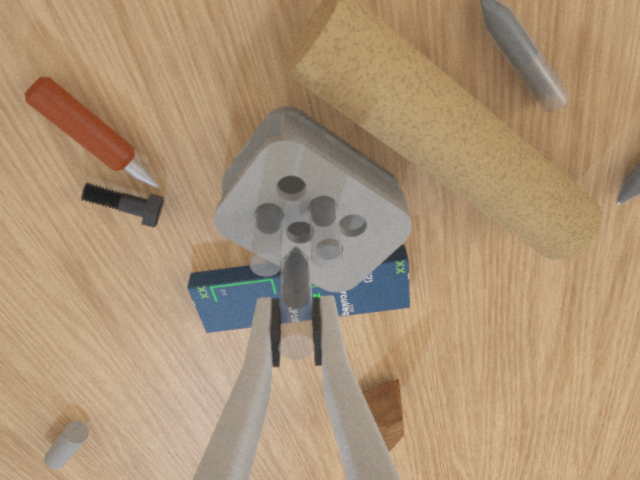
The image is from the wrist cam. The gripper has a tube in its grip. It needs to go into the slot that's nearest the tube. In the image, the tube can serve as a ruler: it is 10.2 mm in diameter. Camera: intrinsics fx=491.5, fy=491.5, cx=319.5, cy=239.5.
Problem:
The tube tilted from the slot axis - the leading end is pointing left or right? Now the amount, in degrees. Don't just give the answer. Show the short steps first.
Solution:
Leading end at (295, 249)
50 mm back along its center line: (296, 346)
If it were straight, that would be at (296, 359)
The difference has a component of 0.3 px right
At about 3.47 px/mm, that's 0.3 / 3.47 = 0.1 mm
Its rear end leans asin(0.1 / 50) = 0° that way
=> 0°
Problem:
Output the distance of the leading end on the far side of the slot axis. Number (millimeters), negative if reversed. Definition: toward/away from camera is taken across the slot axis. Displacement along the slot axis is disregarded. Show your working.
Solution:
Leading end at (295, 249), slot at (300, 232)
Gap along the axis ≈ 7.2 mm
Pushed straight in, it lands at (295, 237)
Its miss has a component of 4.6 px farther from the camera
Scale that way ≈ 2.07 px/mm
Offset = 4.6 / 2.07 = 2.2 mm
=> 2.2
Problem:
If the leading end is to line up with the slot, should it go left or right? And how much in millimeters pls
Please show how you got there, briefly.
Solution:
Leading end at (295, 249), slot at (300, 232)
Gap along the axis ≈ 7.2 mm
Pushed straight in, it lands at (295, 237)
Its miss has a component of 4.3 px left
Scale that way ≈ 2.63 px/mm
Offset = 4.3 / 2.63 = 1.6 mm
=> 1.6 mm right
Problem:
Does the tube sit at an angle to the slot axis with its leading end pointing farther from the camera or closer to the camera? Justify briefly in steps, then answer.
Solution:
Leading end at (295, 249)
50 mm back along its center line: (296, 346)
If it were straight, that would be at (296, 359)
The difference has a component of 11.6 px closer to the camera
At about 2.21 px/mm, that's 11.6 / 2.21 = 5.2 mm
Its rear end leans asin(5.2 / 50) = 6° that way, so its leading end points farther from the camera
=> farther
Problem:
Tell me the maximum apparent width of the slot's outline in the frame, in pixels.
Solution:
28
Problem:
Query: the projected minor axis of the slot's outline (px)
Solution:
22
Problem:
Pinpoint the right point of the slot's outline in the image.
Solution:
(314, 232)
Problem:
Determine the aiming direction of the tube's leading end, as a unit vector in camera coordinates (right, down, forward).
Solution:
[-0.04, -0.54, 0.84]
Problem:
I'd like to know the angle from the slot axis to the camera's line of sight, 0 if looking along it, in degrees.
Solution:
38
